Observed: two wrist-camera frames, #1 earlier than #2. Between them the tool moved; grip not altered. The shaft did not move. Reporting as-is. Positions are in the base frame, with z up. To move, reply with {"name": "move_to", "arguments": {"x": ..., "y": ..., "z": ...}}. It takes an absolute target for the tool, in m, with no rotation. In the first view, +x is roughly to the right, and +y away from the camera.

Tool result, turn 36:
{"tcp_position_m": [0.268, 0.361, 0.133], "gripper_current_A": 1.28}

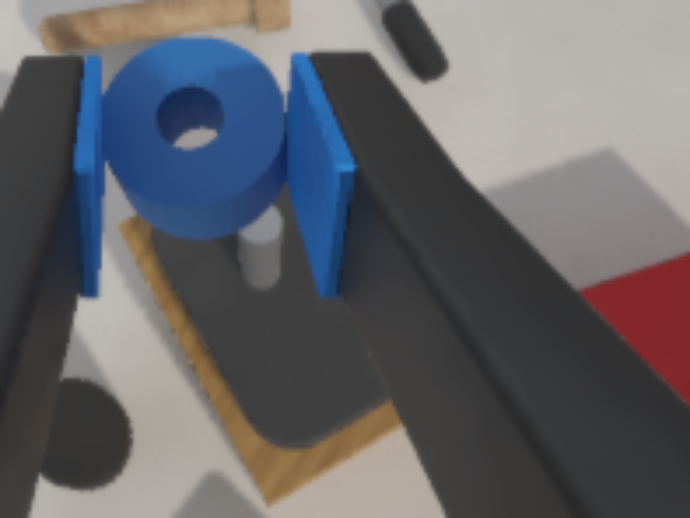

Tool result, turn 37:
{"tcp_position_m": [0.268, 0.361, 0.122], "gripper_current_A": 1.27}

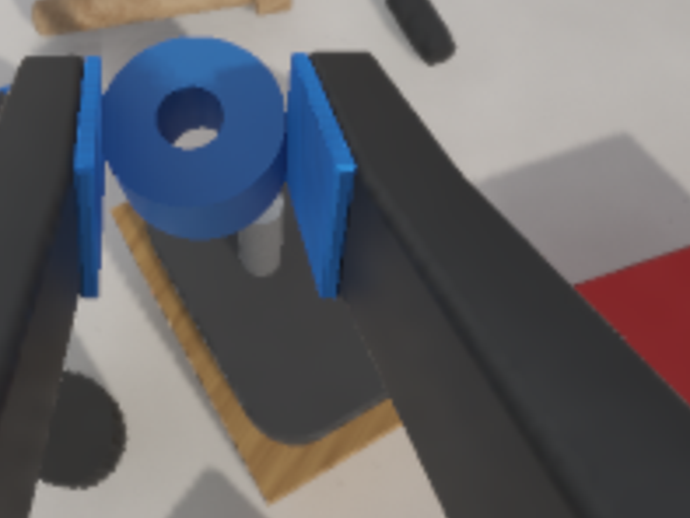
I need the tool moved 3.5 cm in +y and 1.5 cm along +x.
{"name": "move_to", "arguments": {"x": 0.283, "y": 0.396, "z": 0.122}}
